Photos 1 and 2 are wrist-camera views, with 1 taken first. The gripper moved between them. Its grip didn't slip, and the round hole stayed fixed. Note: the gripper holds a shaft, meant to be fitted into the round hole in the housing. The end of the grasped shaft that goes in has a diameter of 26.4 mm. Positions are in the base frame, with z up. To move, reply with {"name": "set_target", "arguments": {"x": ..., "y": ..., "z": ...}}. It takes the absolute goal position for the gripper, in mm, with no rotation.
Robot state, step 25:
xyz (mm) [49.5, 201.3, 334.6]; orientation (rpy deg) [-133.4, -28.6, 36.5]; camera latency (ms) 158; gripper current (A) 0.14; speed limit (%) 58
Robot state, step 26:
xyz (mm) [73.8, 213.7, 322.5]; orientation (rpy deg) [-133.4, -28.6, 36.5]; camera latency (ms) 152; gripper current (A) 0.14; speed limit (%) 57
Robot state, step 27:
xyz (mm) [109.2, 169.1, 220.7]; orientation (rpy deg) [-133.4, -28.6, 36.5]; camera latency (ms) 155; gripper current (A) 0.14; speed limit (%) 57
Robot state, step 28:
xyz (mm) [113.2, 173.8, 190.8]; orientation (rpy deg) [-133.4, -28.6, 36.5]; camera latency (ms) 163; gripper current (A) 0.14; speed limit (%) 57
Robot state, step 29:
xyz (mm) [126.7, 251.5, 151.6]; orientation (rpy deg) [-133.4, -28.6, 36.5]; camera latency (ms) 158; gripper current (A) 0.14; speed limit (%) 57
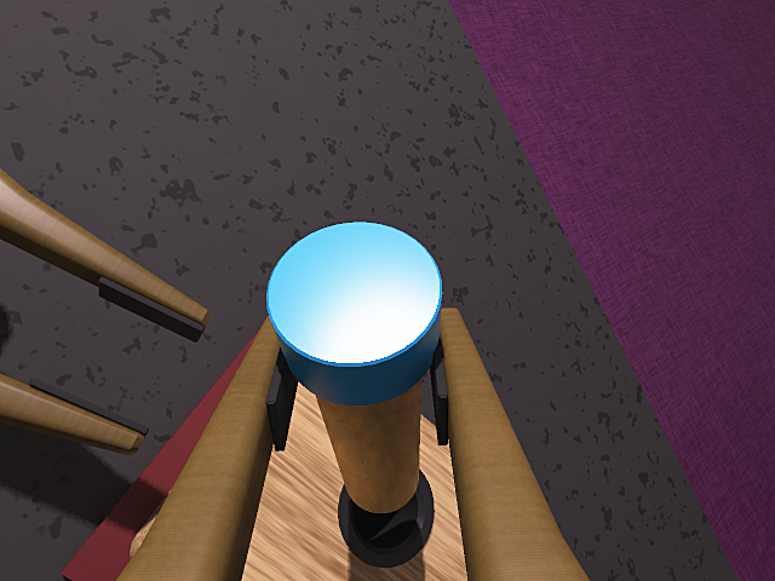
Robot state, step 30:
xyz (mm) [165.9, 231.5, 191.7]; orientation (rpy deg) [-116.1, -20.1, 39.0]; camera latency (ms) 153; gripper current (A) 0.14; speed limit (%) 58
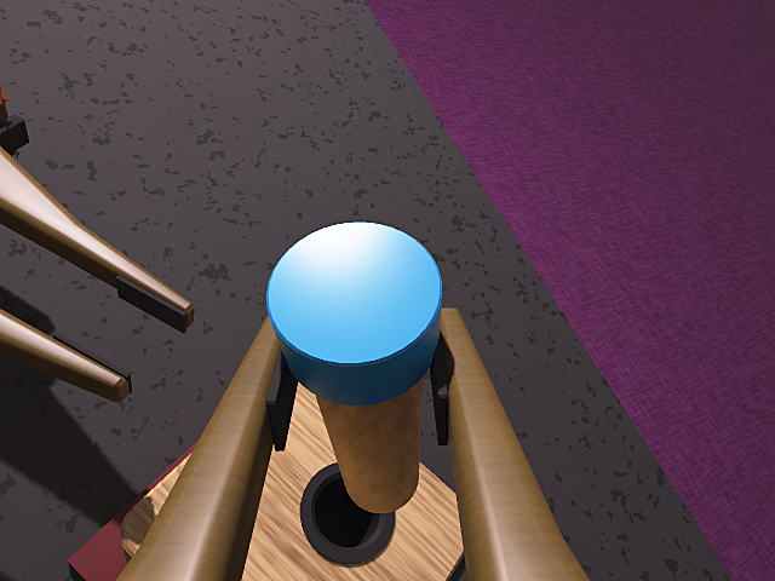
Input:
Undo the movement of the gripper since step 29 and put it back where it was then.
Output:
{"name": "set_target", "arguments": {"x": 126.7, "y": 251.5, "z": 151.6}}

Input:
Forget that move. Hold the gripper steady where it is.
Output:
{"name": "set_target", "arguments": {"x": 165.9, "y": 231.5, "z": 191.7}}
